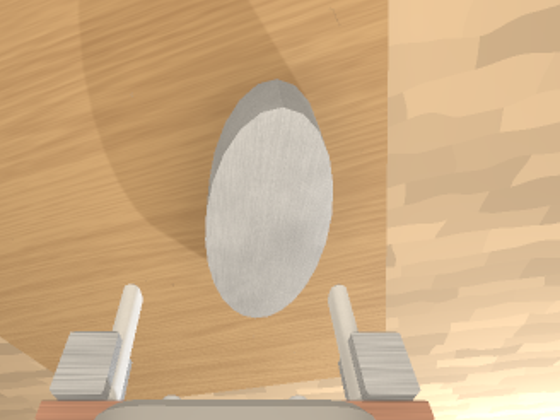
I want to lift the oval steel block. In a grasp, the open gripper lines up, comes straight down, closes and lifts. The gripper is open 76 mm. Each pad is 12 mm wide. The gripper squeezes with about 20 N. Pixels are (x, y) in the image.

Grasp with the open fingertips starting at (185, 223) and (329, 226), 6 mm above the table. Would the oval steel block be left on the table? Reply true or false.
false
